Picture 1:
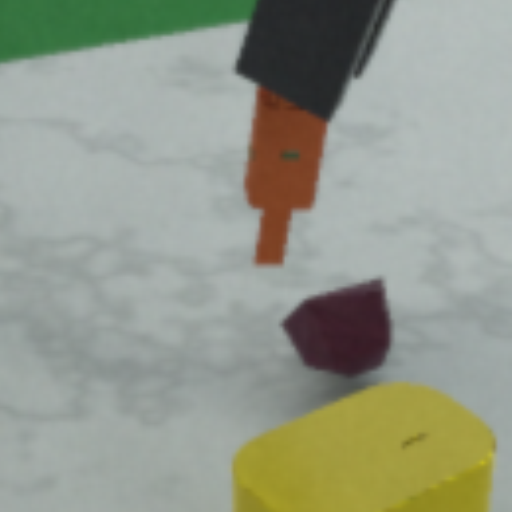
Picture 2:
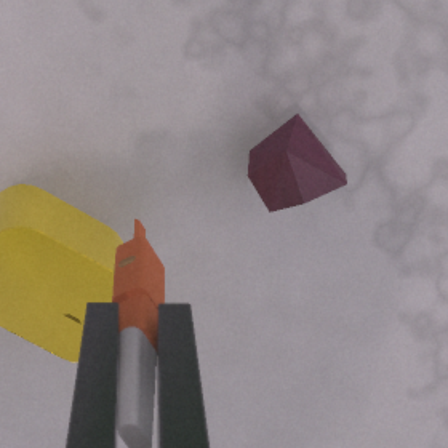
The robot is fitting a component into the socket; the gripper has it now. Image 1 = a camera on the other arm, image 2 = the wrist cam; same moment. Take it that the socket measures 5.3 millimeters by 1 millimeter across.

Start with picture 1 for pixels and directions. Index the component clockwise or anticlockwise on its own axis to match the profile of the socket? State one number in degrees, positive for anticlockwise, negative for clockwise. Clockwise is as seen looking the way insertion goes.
28
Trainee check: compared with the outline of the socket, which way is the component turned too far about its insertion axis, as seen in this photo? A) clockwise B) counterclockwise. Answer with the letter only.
A
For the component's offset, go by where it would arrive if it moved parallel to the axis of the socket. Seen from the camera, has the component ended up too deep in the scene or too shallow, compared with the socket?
Too deep
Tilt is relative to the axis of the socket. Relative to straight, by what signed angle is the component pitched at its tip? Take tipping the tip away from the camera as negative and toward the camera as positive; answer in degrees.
-9°
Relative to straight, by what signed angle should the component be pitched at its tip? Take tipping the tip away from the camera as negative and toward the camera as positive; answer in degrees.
+9°
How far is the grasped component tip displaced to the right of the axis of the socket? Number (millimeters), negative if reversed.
-22.9
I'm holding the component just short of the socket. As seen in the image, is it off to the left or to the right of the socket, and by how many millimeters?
To the left, 22.9 mm
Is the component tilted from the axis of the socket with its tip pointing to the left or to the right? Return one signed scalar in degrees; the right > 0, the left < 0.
-7
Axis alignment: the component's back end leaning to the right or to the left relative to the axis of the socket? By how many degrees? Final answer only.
Right, 7°
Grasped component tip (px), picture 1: x=268, y=264
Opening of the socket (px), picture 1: x=412, y=440
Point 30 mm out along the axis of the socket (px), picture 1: x=422, y=270
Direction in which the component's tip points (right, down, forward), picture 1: [-0.24, 0.66, 0.71]
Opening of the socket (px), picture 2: x=73, y=318
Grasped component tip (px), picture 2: x=141, y=225
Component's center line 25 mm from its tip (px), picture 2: x=139, y=291
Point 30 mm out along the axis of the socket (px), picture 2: x=77, y=380
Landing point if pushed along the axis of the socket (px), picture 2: x=134, y=201
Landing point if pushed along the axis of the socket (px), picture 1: x=268, y=351
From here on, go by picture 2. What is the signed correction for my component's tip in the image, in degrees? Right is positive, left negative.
-8°
